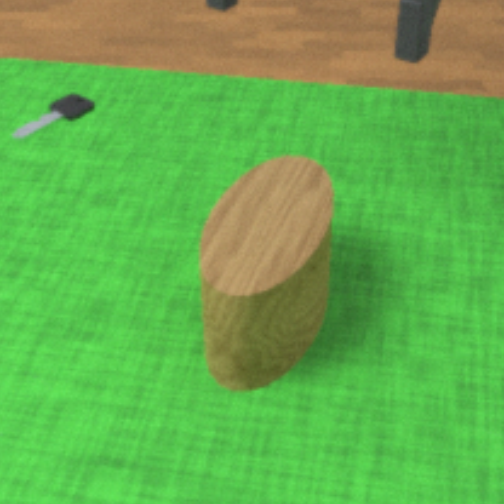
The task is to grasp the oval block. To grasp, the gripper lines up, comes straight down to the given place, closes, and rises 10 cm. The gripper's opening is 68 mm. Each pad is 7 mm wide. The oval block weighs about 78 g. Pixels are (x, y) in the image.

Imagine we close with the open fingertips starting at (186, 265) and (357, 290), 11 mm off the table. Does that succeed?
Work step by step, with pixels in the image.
Way in: clear.
The fingers overlap it by 34 mm from their tips.
Width at the pads: 41 mm
Once gripped, the pads press on it head-on.
Weight: about 78 g
Center of mass: (268, 267), 8 mm horizontally from the middle of where it's gripped
The pads can hold that.
Answer: Yes.
